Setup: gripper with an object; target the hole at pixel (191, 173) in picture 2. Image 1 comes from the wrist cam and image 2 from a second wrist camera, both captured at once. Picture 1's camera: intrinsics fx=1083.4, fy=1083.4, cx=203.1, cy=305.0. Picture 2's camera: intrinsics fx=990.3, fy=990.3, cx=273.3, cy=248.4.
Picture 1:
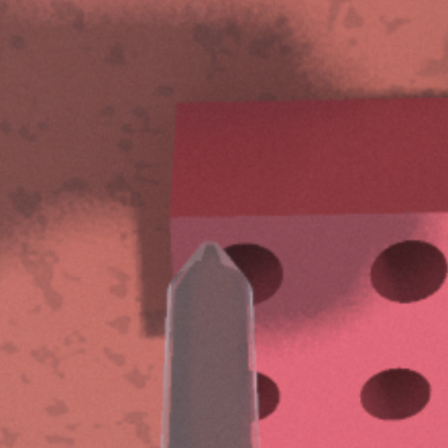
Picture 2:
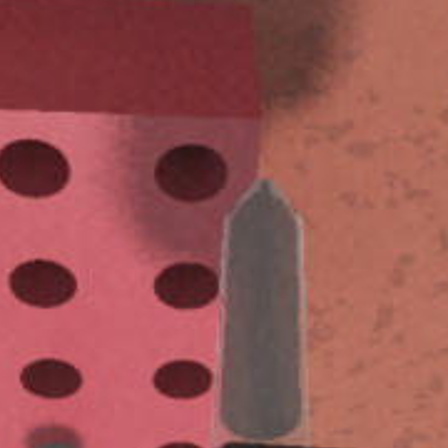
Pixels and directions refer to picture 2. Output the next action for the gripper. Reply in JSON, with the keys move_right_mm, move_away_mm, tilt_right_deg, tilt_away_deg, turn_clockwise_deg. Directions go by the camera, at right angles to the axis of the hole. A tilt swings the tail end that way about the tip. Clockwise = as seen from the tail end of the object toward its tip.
{"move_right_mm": -12.9, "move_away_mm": 4.5, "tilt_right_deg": 4, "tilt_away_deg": 0, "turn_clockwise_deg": 0}
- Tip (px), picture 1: (209, 248)
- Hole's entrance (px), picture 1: (244, 275)
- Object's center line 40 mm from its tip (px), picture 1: (210, 435)
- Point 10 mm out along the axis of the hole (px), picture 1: (246, 310)
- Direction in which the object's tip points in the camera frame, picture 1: [0.00, -0.66, 0.75]
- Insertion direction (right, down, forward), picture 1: [0.01, -0.60, 0.80]
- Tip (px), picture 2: (264, 183)
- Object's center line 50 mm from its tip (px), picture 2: (260, 408)
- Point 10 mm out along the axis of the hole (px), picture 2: (191, 208)
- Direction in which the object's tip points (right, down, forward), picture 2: [0.00, -0.66, 0.75]
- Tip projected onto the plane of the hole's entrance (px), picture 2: (261, 150)
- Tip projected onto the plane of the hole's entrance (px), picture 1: (209, 215)
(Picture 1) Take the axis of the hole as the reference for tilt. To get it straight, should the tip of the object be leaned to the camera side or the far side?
Lean it 4° to the far side.
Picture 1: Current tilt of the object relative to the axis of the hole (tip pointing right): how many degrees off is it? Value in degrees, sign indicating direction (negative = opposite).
0
